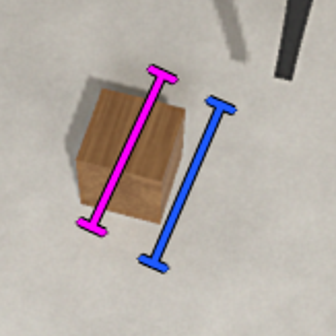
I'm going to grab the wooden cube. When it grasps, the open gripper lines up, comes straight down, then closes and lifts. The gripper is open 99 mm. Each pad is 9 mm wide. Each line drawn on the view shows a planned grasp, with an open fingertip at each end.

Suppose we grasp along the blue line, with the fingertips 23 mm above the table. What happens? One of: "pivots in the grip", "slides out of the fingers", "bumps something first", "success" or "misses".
misses
